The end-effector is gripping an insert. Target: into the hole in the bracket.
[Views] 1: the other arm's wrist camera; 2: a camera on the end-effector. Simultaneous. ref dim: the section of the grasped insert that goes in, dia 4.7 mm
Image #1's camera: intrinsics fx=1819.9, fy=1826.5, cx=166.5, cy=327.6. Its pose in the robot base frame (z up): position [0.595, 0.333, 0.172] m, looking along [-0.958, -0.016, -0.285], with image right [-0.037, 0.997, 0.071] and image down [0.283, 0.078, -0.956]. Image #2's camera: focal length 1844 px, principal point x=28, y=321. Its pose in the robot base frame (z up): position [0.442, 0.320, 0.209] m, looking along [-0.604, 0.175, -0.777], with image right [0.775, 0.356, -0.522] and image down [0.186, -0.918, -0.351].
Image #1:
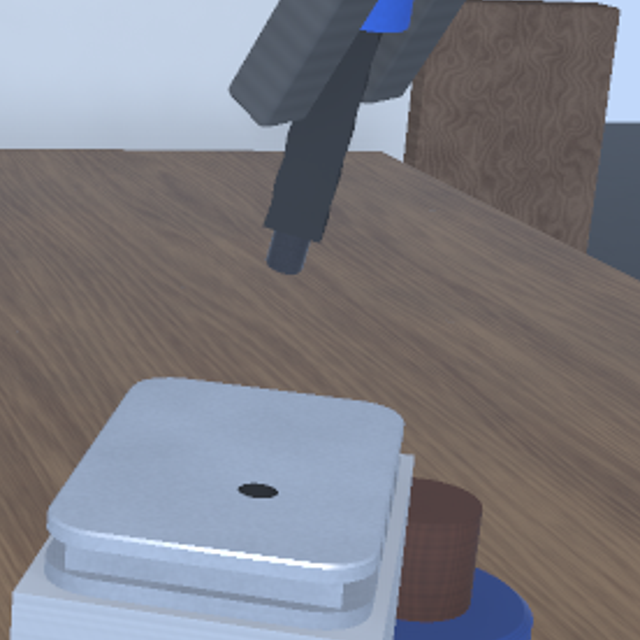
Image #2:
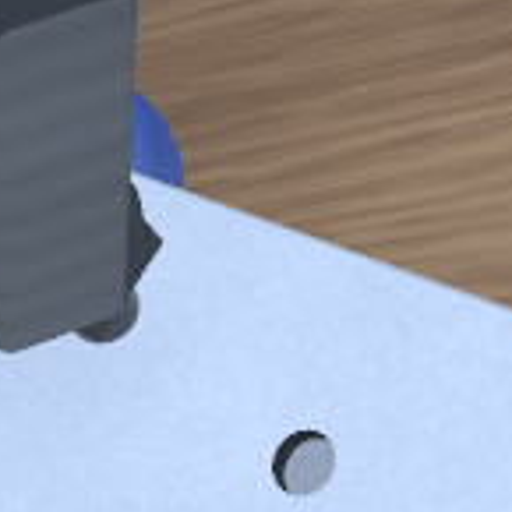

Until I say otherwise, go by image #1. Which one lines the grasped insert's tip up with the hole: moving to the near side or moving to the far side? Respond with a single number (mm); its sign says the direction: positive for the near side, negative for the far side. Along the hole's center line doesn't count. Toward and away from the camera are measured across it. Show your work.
Image #1: tip at x=283, y=265, hole at x=258, y=490
Image #2: tip at x=104, y=311, hole at x=303, y=462
Let g be the gap along the axis, d the offset away from image #1's camera, and s the offset to the right in image #1
s ≈ 0.7 mm
In image #1 it looks 27.9 mm out along the axis: 0.93 g + 0.36 d = 27.9
In image #2 it looks 15.5 mm out along the axis: 0.49 g + 0.84 d + 0.24 s = 15.5
Solving: g = 29.6 mm, d = 1.0 mm
Final answer: +1.0
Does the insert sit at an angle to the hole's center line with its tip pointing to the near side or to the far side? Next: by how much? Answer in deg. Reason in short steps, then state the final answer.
If it were straight, the insert would be seen about 76° from end-on
It's seen about 65° from end-on
Its rear end leans 76 - 65 = 11° to the near side, so its tip points to the far side
Final answer: far side, 11°
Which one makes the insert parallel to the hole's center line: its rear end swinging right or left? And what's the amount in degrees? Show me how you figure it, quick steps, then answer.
Tip at x=283, y=265
20 mm back along its center line: x=325, y=118
If it were straight, that would be at x=298, y=105
The difference has a component of 27.4 px right
At about 8.35 px/mm, that's 27.4 / 8.35 = 3.3 mm
Its rear end leans asin(3.3 / 20) = 9° that way, so its tip points left
Final answer: left, 9°
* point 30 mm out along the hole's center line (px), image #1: x=278, y=264
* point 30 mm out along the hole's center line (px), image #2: x=108, y=322
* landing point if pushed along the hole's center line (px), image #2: x=297, y=451
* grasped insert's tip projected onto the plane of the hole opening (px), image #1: x=263, y=489
